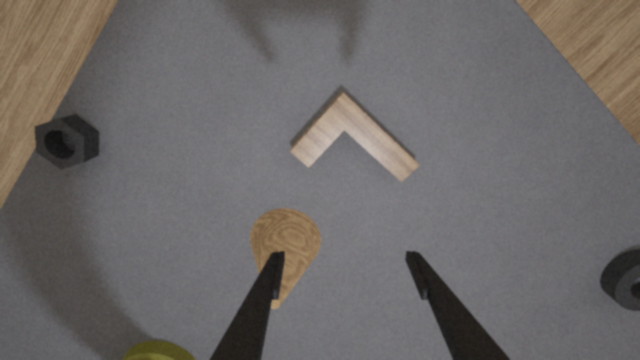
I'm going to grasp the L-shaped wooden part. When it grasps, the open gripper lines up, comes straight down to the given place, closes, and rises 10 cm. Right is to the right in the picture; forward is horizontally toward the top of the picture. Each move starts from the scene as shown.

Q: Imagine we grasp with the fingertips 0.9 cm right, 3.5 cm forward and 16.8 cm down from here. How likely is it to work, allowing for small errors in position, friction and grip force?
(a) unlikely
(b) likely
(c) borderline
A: a

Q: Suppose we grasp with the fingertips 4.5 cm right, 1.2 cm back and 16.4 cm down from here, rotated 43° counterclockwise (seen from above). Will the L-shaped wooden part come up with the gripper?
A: Yes

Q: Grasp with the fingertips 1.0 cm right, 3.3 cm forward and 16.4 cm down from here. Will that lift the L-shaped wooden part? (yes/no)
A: no

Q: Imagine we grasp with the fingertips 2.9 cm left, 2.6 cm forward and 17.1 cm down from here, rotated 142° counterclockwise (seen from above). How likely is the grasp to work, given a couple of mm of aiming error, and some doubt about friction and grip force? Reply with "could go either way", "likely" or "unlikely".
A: unlikely

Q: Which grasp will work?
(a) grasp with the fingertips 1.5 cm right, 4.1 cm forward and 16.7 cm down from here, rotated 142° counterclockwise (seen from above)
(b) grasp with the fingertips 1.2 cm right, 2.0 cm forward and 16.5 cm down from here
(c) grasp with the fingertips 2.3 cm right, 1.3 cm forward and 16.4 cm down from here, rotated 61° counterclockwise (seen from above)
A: (c)

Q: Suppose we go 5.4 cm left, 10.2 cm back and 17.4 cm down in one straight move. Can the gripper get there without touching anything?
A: No.
